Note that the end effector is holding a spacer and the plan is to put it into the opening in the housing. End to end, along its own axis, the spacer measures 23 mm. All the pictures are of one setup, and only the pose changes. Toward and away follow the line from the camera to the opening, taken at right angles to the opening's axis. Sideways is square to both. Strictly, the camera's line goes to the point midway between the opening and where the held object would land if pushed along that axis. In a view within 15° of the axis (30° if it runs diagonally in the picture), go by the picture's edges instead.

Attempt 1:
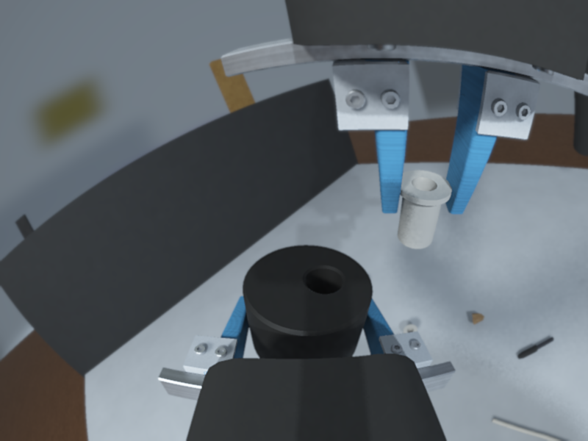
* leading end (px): (415, 235)
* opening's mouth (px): (324, 278)
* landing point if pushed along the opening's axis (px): (401, 280)

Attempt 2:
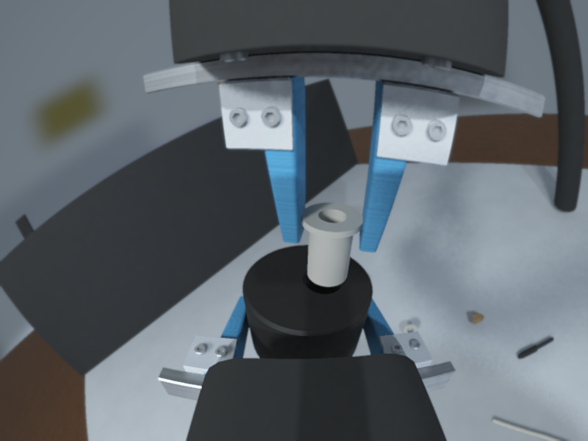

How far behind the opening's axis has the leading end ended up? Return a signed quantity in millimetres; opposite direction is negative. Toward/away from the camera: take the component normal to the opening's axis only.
-10
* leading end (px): (327, 272)
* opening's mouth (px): (324, 278)
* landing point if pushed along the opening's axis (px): (324, 296)
